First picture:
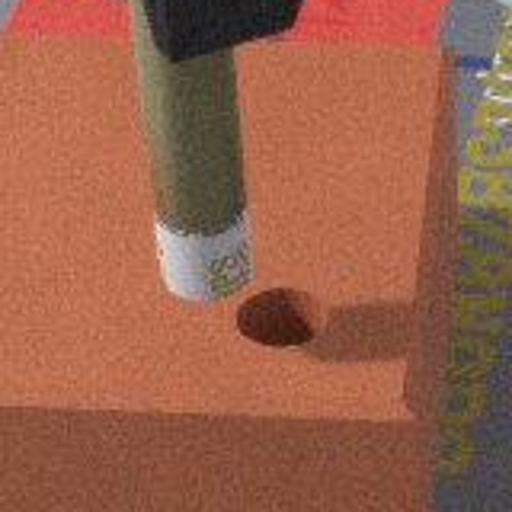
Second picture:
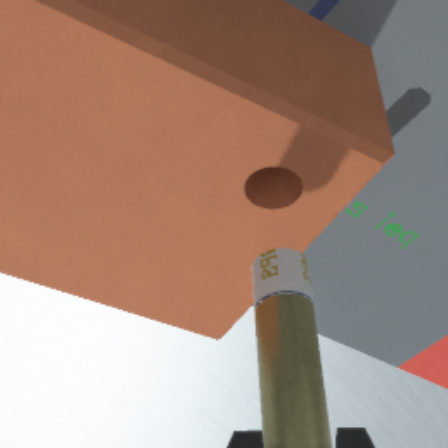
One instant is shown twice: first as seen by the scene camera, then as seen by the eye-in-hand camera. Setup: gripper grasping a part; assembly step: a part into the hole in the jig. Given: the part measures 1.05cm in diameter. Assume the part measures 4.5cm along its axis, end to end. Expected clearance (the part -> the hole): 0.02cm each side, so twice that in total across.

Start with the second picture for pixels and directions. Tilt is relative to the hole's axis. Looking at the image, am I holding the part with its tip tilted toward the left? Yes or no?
Yes

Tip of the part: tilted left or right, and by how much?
Left by 2°

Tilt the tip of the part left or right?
Right

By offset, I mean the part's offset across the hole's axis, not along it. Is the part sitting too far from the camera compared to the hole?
Yes

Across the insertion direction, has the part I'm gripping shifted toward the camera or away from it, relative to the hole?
It has shifted away from the camera.

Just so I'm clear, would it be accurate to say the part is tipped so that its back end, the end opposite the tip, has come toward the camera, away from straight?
No

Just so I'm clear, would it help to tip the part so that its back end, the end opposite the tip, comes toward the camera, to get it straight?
Yes

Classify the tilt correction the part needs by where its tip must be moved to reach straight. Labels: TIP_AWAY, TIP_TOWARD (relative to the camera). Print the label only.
TIP_AWAY
